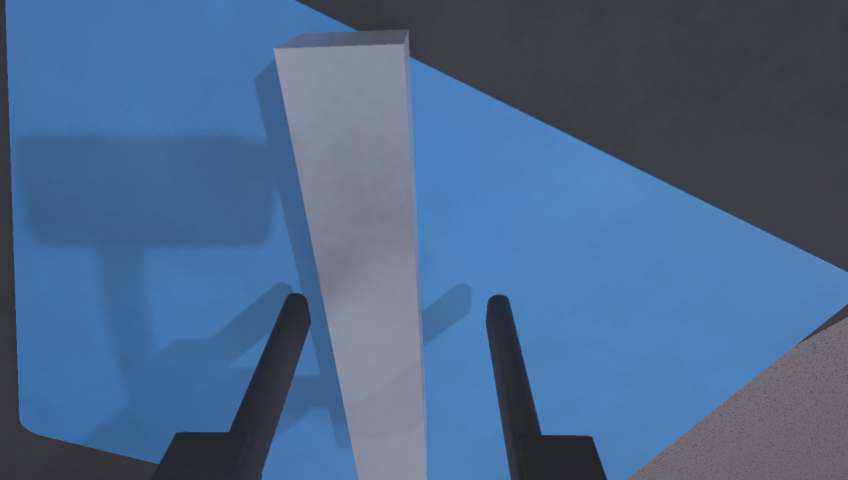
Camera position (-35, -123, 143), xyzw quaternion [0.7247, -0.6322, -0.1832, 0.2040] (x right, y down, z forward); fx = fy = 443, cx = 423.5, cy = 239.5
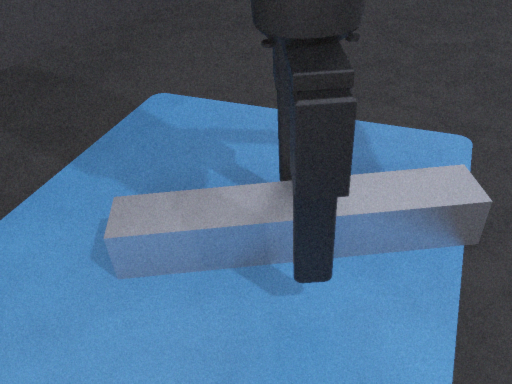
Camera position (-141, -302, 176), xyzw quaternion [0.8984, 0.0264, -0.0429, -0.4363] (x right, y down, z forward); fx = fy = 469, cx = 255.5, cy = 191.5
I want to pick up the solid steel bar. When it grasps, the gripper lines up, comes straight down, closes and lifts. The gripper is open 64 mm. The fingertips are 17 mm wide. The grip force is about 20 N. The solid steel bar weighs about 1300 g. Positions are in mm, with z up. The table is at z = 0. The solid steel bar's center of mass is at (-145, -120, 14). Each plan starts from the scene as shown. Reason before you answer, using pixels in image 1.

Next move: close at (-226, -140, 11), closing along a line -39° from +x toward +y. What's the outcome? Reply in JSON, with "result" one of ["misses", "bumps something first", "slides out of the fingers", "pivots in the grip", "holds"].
Open fingertips: (362, 460) and (457, 404)
Their height above the table: 11 mm
Way in: clear.
The fingers overlap it by 18 mm from their tips.
They meet a corner or a slope.
That's too steep for friction to hold.
Answer: {"result": "slides out of the fingers"}

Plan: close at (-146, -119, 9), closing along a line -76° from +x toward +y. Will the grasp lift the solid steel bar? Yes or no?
Open fingertips: (296, 304) and (458, 290)
Their height above the table: 9 mm
Way in: clear.
The fingers overlap it by 20 mm from their tips.
Width at the pads: 31 mm
Once gripped, the pads press on it about 5° from head-on.
Weight: about 1300 g
Center of mass: (378, 305), 1 mm horizontally from the middle of where it's gripped
The pads can hold that.
Answer: Yes
